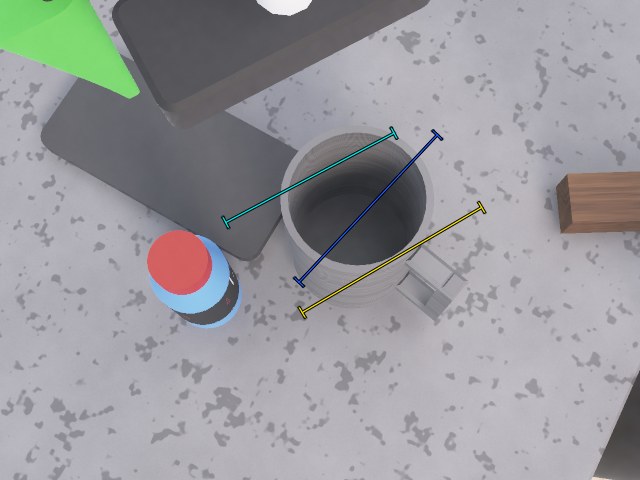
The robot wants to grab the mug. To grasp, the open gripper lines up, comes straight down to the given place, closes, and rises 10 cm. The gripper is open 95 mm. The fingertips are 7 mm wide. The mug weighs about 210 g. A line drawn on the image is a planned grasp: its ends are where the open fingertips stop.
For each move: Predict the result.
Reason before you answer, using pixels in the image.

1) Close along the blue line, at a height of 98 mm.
Open fingertips: (299, 282) and (437, 134)
Way in: clear.
The fingers overlap it by 4 mm from their tips.
Width at the pads: 68 mm
Once gripped, the pads press on it head-on.
Weight: about 210 g
Center of mass: (363, 236), 3 mm horizontally from the middle of where it's gripped
The pads can hold that.
Answer: It's held firmly, and lifts cleanly.
